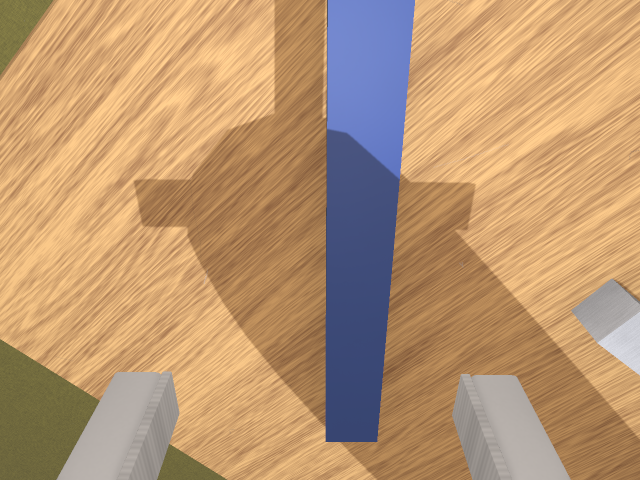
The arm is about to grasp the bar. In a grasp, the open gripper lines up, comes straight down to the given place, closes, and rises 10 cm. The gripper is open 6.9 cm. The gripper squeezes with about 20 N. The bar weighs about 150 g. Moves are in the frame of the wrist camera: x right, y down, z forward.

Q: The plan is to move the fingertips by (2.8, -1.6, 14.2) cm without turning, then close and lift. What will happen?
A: It's held firmly, and lifts cleanly.

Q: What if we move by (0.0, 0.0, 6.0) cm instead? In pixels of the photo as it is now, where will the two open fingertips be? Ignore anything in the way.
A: (226, 338) and (408, 340)

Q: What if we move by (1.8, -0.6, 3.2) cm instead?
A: (264, 338) and (480, 340)

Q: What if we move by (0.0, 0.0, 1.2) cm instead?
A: (190, 377) and (442, 379)

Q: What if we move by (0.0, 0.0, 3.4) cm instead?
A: (210, 355) and (423, 357)

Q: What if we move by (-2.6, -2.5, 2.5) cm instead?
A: (118, 282) and (346, 284)

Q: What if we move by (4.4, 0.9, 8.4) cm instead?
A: (339, 347) and (498, 348)
